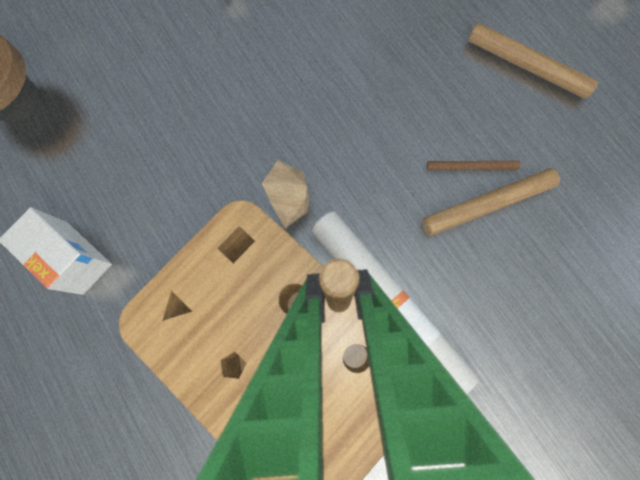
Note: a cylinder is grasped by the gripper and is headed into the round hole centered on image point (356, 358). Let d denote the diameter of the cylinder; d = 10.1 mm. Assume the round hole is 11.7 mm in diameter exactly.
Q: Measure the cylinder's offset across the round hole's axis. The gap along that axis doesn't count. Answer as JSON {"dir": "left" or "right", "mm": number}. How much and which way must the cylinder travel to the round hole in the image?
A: {"dir": "right", "mm": 7.2}
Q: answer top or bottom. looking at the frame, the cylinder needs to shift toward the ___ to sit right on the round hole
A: bottom
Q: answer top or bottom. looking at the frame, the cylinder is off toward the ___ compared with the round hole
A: top
